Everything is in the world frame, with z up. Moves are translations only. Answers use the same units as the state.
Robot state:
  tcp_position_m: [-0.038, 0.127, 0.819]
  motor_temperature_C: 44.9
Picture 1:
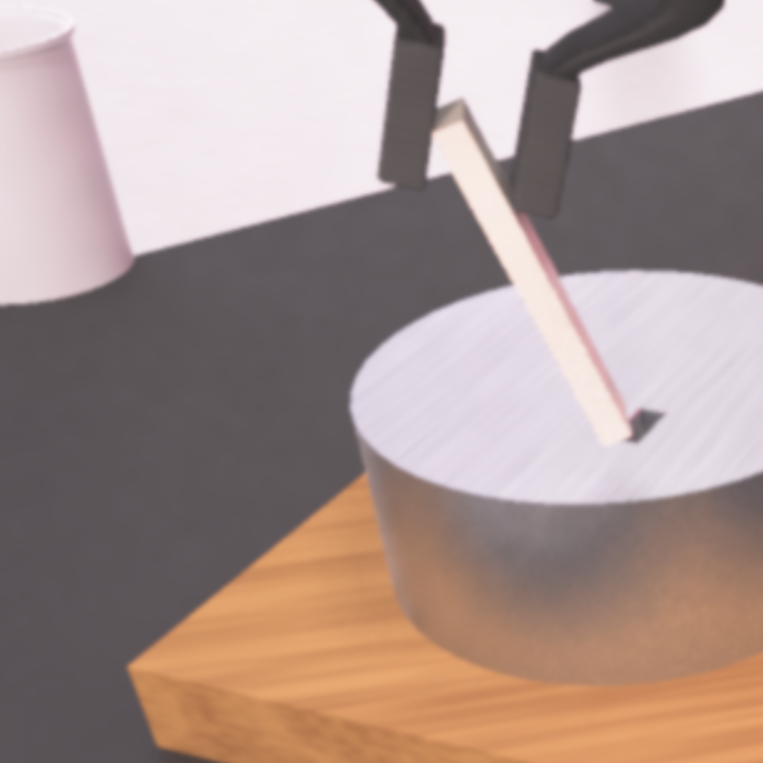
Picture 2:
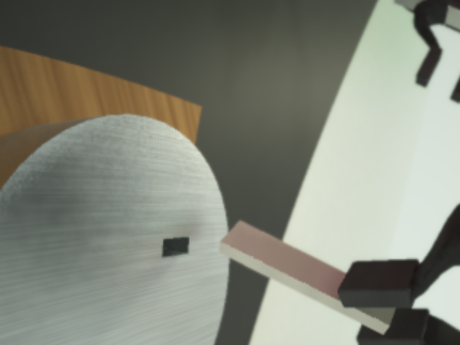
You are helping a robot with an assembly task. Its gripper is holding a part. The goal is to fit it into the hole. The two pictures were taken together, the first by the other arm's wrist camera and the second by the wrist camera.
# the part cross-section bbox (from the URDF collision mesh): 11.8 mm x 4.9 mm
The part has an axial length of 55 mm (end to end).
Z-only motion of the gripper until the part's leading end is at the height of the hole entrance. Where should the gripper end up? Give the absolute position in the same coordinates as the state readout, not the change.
[-0.038, 0.127, 0.810]
